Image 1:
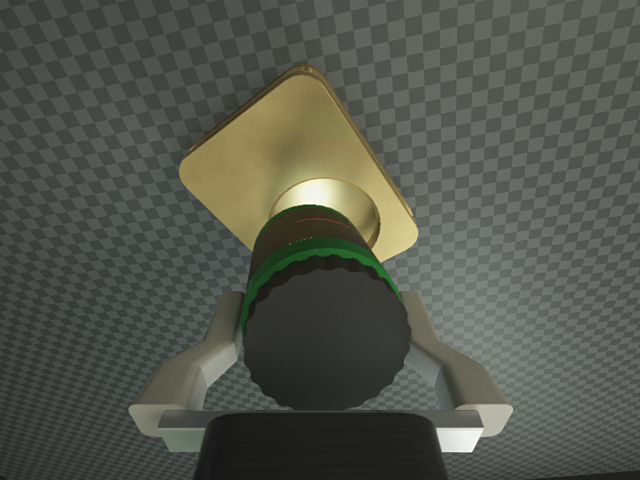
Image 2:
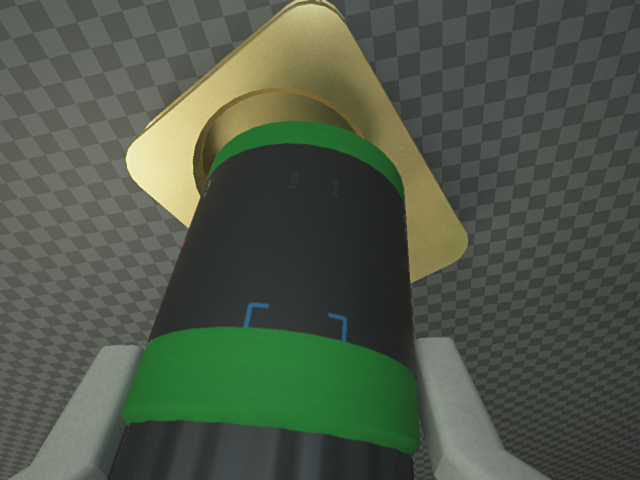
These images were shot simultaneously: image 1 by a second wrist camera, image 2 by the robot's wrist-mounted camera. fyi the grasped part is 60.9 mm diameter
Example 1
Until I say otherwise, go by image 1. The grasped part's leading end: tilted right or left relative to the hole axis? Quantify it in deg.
6 degrees left
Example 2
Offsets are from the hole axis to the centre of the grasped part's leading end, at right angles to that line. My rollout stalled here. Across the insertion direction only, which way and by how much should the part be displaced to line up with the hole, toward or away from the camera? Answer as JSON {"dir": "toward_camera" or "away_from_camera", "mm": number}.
{"dir": "toward_camera", "mm": 5}
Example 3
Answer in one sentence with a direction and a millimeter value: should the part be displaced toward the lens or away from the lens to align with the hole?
It should be displaced 5 mm toward the lens.
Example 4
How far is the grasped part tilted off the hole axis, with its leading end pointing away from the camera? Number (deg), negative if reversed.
17
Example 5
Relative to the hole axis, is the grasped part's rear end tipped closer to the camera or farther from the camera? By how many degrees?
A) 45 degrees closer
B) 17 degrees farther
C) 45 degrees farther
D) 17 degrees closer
D
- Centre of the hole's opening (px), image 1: (324, 228)
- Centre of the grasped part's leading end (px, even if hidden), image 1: (308, 256)
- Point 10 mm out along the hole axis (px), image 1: (324, 238)
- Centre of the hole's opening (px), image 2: (284, 179)
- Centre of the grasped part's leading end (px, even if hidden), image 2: (307, 195)
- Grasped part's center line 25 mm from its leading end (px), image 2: (297, 262)
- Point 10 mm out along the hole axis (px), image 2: (282, 193)
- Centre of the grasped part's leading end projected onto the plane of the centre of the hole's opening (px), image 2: (307, 166)
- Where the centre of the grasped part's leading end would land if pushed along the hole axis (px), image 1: (309, 235)
